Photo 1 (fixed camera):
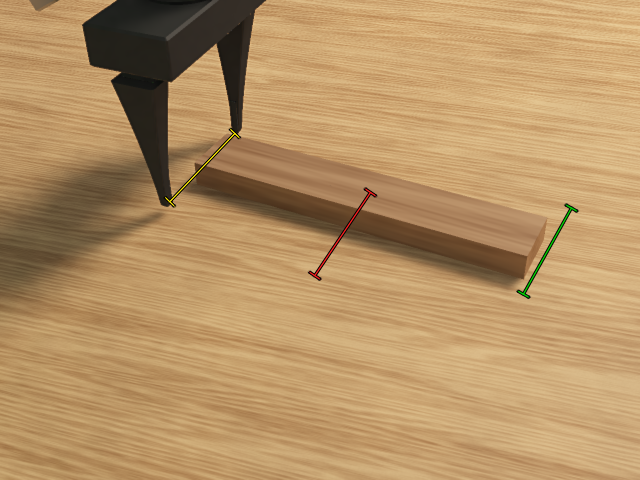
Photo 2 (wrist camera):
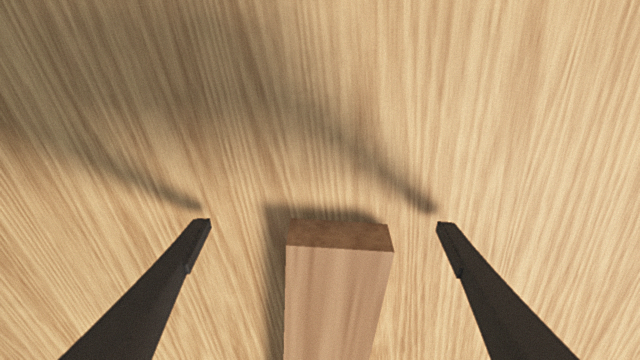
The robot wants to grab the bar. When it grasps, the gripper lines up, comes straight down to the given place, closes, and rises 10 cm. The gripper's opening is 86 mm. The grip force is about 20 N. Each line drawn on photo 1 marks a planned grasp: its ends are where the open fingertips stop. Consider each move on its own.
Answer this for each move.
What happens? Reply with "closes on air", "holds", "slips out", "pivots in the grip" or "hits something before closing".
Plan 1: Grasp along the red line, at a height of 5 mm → hits something before closing
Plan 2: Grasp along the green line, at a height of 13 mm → closes on air
